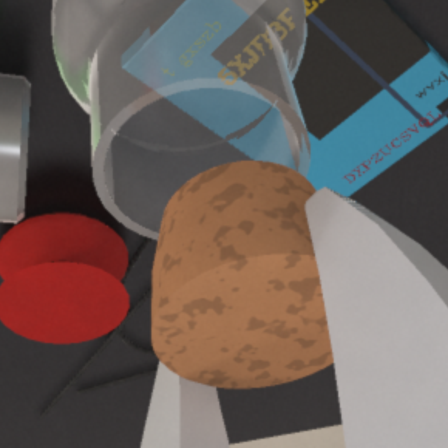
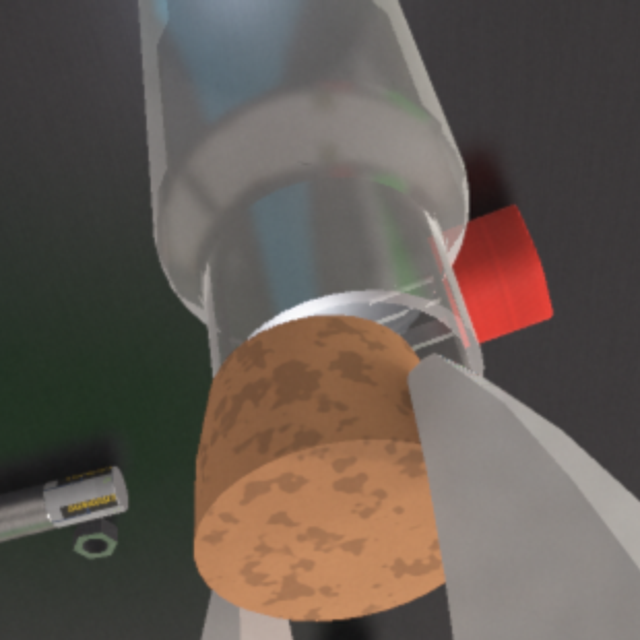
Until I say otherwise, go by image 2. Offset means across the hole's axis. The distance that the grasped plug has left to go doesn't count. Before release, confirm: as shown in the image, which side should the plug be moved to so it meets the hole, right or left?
Right
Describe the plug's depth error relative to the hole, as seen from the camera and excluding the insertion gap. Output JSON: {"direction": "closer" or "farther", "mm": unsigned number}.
{"direction": "closer", "mm": 7.5}
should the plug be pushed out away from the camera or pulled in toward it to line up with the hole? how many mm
pushed out away from the camera, 7.5 mm
